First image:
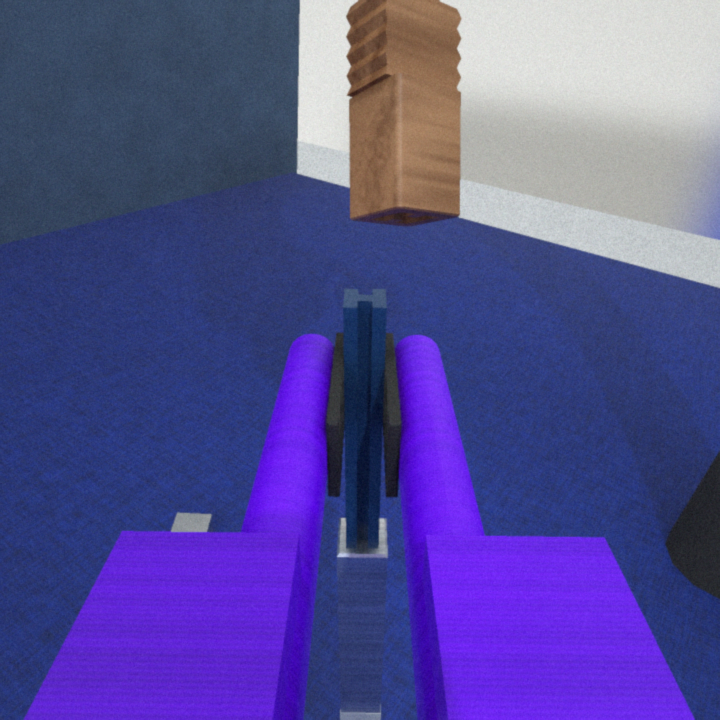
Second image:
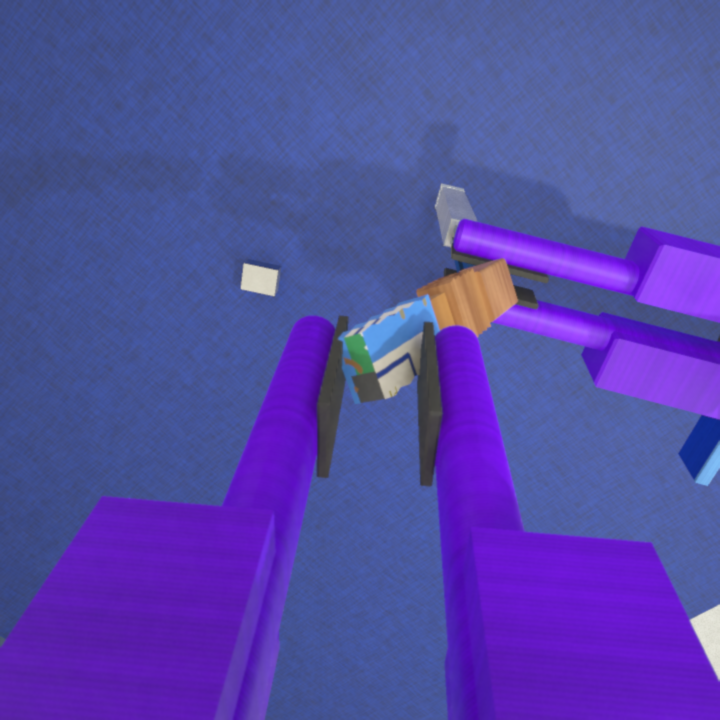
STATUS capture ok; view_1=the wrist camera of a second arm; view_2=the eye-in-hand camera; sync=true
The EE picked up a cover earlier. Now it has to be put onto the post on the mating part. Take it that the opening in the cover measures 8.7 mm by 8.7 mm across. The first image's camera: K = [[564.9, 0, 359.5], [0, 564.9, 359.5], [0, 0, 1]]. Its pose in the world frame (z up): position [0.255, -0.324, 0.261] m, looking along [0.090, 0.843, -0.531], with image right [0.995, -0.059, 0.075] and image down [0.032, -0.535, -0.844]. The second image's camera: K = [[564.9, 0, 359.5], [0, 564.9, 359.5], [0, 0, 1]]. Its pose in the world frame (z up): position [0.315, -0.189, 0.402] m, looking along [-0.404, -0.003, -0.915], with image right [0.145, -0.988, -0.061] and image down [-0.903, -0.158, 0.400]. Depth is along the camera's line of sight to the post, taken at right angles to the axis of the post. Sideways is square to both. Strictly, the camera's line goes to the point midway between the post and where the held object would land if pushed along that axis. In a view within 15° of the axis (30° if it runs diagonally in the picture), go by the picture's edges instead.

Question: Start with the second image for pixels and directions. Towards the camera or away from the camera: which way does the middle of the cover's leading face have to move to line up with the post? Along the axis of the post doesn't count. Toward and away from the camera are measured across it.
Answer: away

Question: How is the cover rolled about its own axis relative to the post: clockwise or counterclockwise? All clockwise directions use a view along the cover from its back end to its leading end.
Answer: counterclockwise

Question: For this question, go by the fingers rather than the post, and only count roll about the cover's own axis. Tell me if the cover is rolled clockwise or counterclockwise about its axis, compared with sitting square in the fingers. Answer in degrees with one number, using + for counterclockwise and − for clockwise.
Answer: 26

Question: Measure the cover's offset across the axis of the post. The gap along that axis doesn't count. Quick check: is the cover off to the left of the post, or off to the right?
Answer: It's off to the right.

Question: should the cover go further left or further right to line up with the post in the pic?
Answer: further left

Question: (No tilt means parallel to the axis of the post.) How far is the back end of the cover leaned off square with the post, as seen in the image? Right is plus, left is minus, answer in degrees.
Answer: -23°

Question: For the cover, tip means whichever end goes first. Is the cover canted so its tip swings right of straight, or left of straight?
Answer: Right

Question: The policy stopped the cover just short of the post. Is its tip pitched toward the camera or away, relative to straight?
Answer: Its tip is pitched away from the camera.

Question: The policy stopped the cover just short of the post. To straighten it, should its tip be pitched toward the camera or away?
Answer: Its tip should be pitched toward the camera.

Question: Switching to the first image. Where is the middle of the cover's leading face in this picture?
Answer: (404, 218)

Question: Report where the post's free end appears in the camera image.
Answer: (365, 297)

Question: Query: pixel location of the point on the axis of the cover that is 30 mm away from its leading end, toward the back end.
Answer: (404, 43)

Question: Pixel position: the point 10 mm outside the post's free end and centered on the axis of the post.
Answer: (365, 248)

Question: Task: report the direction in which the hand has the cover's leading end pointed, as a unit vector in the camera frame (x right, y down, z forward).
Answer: [0.01, 1.00, 0.08]

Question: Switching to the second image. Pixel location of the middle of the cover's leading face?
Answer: (489, 286)

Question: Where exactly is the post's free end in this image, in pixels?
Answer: (478, 288)

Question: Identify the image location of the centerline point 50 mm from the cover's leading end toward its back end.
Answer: (418, 331)

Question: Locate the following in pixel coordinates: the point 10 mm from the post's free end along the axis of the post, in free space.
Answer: (481, 299)

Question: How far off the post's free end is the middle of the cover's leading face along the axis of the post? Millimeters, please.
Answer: 16 mm

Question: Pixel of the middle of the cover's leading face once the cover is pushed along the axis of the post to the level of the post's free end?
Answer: (483, 269)

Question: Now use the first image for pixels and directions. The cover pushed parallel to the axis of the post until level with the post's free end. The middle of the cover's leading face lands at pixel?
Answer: (400, 297)

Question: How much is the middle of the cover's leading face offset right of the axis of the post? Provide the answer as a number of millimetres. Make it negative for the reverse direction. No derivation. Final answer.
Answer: 7

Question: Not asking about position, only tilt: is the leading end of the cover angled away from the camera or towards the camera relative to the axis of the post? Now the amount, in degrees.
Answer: towards, 28 degrees

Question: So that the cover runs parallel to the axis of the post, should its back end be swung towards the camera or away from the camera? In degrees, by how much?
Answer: towards, 28 degrees
